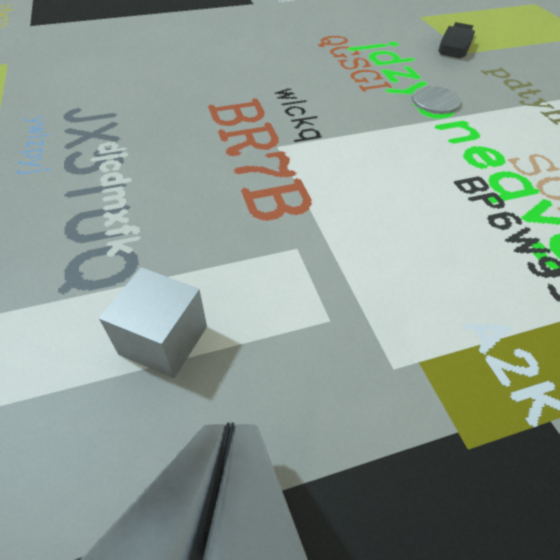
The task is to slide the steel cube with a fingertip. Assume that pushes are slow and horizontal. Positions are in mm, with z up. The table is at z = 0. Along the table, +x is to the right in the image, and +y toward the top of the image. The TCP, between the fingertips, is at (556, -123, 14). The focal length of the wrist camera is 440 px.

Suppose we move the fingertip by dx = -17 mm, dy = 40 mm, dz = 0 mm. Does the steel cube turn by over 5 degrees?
Yes.

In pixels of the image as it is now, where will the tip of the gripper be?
(183, 300)
